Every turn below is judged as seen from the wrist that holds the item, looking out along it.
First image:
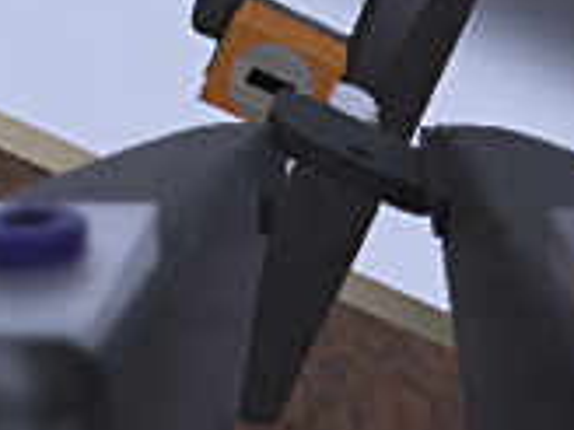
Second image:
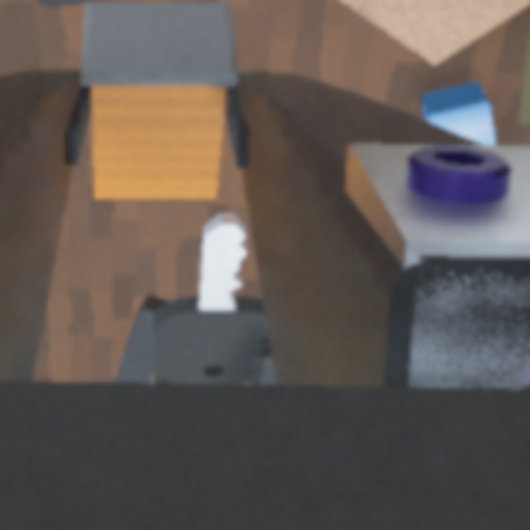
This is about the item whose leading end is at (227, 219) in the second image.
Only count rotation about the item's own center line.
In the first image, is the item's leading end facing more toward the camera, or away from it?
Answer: away
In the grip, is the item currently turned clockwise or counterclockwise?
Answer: clockwise
